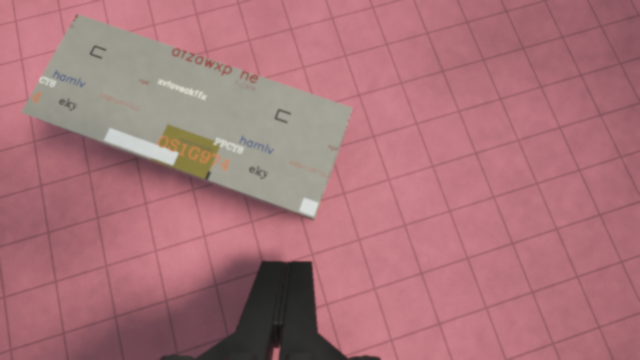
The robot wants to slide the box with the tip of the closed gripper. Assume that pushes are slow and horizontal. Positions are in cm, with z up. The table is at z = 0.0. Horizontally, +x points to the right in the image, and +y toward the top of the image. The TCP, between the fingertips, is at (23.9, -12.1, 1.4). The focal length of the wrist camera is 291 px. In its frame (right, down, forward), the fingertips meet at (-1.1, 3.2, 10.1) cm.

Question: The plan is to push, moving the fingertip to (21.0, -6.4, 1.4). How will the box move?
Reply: It slides, and turns counterclockwise by about 20° (seen from above).

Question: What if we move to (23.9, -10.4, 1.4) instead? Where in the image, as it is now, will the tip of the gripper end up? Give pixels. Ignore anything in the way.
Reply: (288, 222)

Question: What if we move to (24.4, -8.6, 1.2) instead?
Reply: (304, 173)

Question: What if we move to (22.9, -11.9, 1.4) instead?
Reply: (259, 265)
